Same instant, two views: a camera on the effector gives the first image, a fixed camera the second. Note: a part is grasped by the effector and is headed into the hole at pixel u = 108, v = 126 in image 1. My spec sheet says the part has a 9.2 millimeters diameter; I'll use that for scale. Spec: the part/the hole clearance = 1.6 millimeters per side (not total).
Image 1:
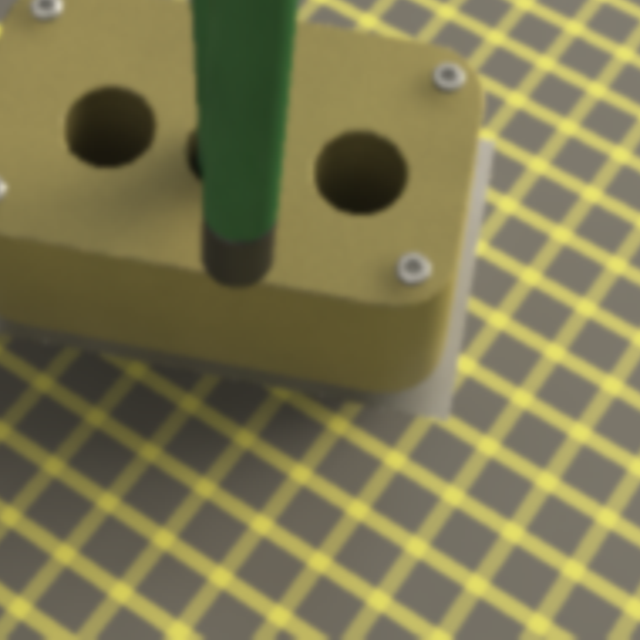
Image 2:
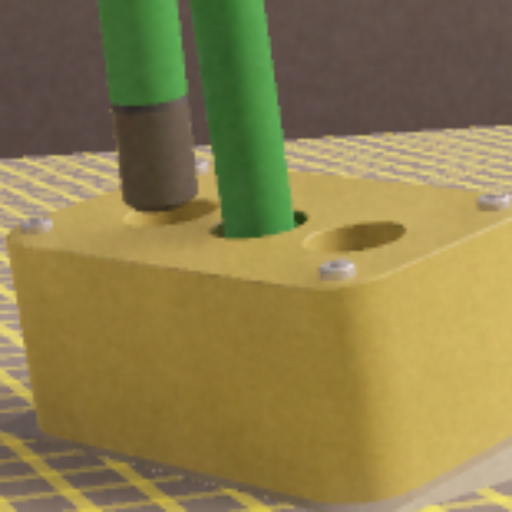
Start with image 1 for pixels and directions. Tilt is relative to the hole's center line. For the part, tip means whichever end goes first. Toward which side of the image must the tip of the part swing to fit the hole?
Right
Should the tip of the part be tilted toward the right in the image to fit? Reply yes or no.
yes
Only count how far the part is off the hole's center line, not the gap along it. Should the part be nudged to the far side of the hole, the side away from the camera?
Yes
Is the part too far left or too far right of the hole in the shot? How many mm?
Right, 15 mm
